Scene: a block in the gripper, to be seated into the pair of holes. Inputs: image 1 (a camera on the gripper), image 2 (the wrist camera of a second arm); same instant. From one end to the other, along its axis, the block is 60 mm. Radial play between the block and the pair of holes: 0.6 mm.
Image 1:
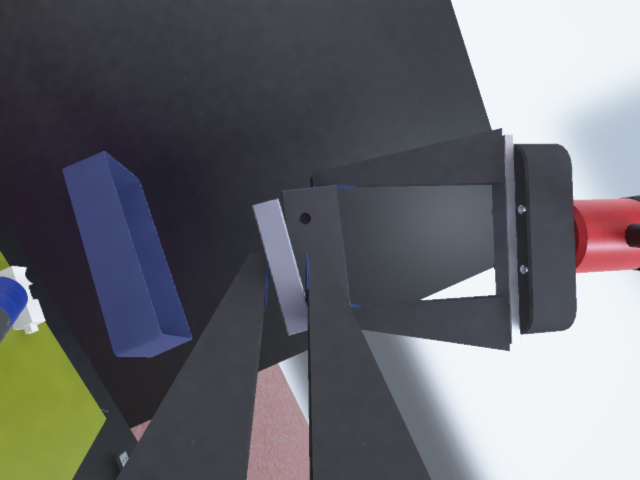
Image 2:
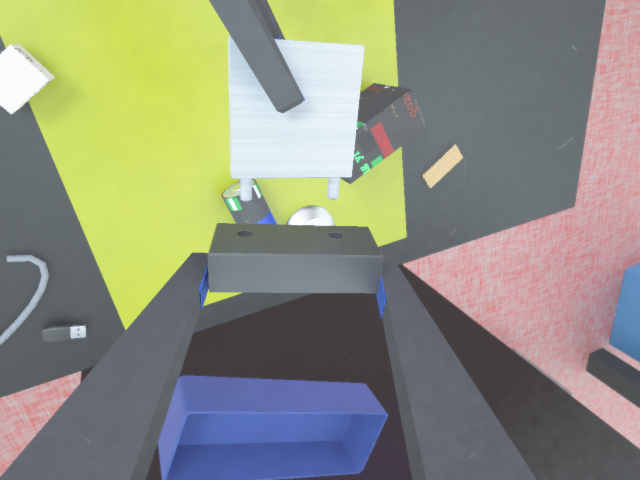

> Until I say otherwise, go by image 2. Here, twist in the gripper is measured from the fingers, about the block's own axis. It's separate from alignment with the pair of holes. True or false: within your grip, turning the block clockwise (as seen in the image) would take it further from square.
False

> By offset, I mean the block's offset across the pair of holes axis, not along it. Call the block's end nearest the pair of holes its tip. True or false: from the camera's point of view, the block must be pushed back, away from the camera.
False

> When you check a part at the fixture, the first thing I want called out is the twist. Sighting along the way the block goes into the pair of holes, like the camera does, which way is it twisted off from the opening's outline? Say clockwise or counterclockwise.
counterclockwise

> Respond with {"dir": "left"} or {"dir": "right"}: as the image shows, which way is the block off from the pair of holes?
{"dir": "left"}
